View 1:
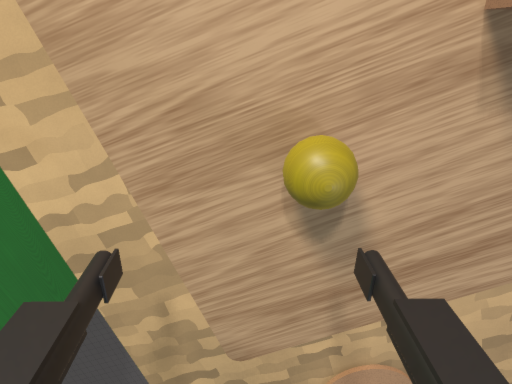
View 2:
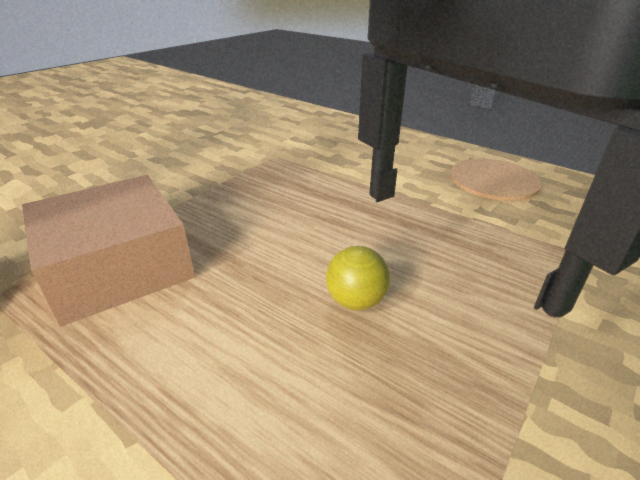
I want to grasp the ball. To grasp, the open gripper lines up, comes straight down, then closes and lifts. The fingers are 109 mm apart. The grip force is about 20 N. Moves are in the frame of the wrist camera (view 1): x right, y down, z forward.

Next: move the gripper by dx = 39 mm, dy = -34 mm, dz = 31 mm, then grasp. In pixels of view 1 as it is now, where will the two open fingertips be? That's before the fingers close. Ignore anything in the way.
(215, 187) and (409, 188)

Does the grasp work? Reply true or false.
true

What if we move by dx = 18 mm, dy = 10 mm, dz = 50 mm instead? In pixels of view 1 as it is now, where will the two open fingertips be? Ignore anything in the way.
(183, 261) and (360, 260)

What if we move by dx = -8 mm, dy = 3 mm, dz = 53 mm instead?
(142, 248) and (318, 248)

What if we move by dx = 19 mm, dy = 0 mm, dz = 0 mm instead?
(163, 260) and (396, 260)

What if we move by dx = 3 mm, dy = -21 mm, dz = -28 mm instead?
(98, 220) and (383, 221)

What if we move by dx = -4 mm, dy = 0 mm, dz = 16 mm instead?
(125, 254) and (339, 254)

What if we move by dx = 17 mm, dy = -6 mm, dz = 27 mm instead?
(173, 239) and (372, 239)
